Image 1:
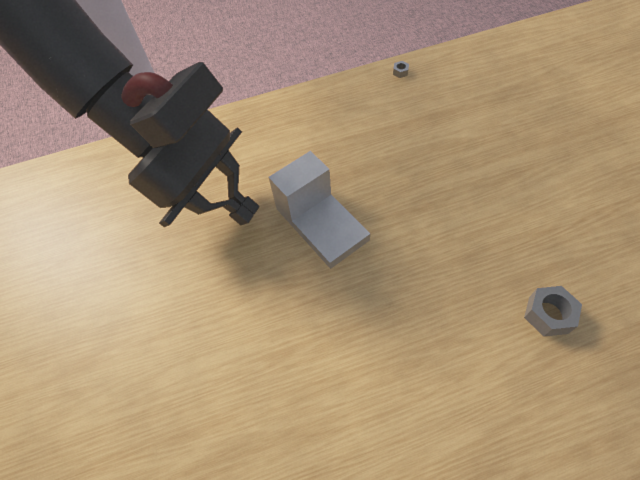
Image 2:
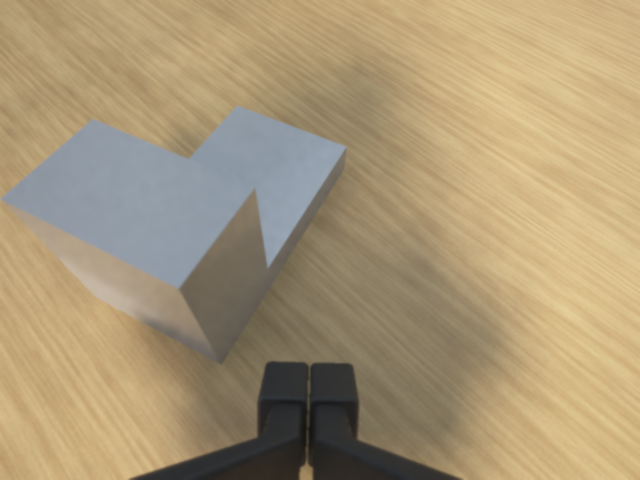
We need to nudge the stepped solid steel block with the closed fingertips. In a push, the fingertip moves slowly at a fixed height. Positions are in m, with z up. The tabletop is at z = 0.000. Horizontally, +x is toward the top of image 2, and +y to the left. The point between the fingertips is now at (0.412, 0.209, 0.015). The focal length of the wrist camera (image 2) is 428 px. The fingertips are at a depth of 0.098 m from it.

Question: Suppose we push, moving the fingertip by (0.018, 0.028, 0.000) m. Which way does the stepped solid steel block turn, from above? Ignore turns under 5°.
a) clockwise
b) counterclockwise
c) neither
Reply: a

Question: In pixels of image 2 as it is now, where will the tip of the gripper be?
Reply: (199, 317)
